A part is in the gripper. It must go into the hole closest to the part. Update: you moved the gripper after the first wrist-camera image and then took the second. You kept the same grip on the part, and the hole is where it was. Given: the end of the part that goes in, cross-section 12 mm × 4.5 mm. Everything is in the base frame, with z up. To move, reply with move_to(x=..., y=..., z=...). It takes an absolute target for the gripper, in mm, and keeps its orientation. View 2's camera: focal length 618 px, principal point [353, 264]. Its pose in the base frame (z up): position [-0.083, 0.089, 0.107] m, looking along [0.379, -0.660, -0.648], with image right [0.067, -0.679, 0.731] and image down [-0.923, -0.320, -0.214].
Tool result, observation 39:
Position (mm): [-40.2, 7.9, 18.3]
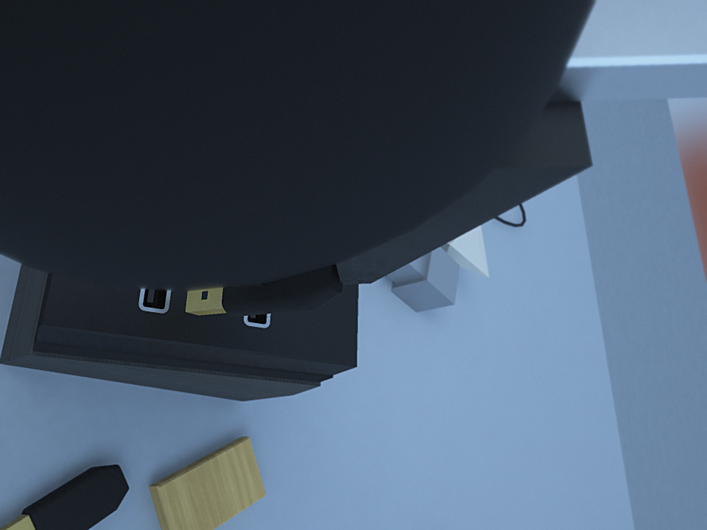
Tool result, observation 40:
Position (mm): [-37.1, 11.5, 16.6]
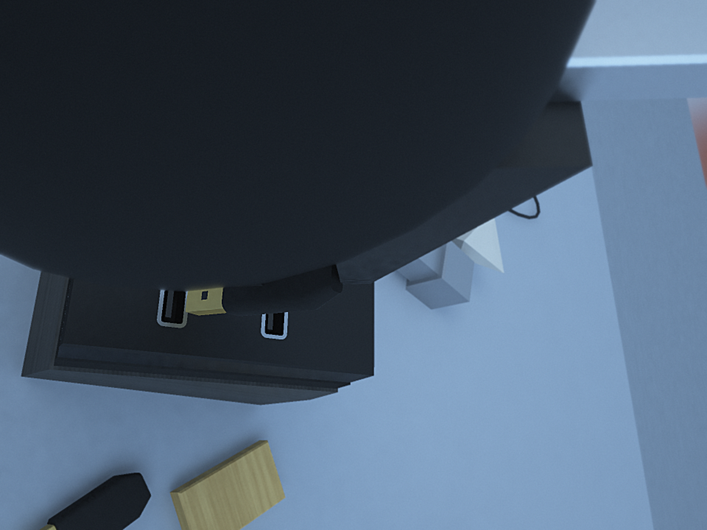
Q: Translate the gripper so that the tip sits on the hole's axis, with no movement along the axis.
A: move_to(x=-36.5, y=13.5, z=15.8)

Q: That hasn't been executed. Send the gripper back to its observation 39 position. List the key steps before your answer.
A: Now at [-37.1, 11.5, 16.6]
Move by [-3.1, -3.6, 1.7]
x: -37.1 - 3.1 = -40.2
y: 11.5 - 3.6 = 7.9
z: 16.6 + 1.7 = 18.3
Answer: move_to(x=-40.2, y=7.9, z=18.3)

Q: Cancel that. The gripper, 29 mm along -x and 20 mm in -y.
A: move_to(x=-66.1, y=-8.5, z=16.6)
